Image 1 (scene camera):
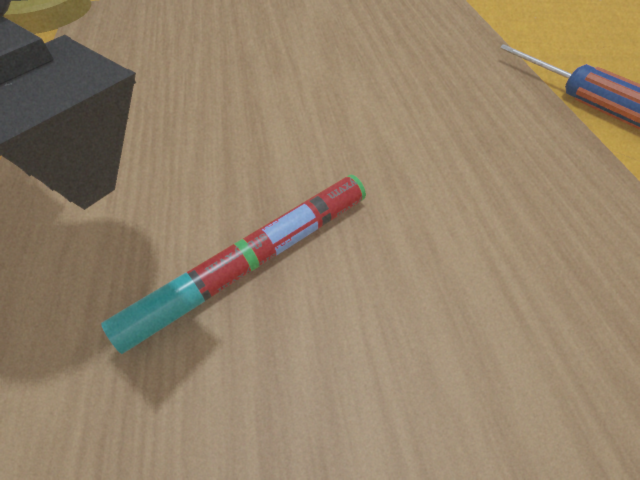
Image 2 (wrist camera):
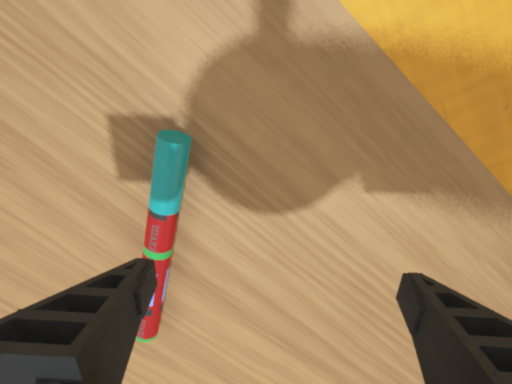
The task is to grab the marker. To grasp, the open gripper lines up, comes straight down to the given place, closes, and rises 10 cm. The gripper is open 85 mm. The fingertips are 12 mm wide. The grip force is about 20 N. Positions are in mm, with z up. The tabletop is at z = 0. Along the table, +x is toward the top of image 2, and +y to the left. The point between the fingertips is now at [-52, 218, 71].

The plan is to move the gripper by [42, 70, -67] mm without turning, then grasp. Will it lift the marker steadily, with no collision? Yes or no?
No

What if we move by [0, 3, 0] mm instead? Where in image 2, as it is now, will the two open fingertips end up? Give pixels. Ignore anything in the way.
[148, 271] and [390, 284]

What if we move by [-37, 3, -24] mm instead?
[175, 299] and [359, 310]

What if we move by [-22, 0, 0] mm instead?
[164, 315] and [387, 328]
